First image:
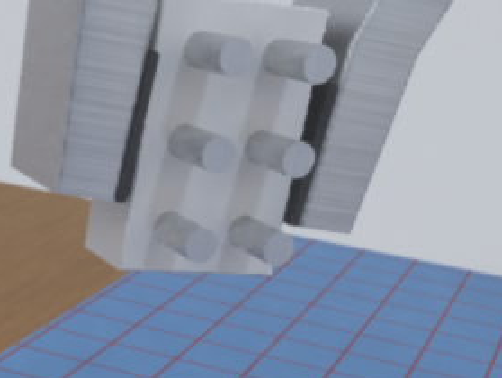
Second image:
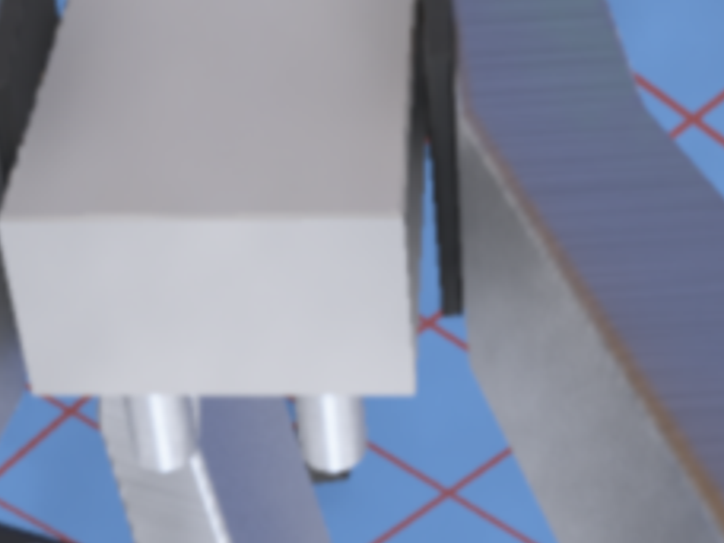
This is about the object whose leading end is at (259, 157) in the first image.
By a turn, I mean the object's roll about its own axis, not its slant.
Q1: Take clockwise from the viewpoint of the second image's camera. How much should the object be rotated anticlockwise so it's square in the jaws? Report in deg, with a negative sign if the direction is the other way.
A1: +4.3

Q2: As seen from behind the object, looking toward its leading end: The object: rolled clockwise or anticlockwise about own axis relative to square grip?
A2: Clockwise

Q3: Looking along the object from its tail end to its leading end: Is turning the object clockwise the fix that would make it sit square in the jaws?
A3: No

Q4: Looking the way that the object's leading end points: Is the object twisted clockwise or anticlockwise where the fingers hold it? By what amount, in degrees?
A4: 4.3° clockwise
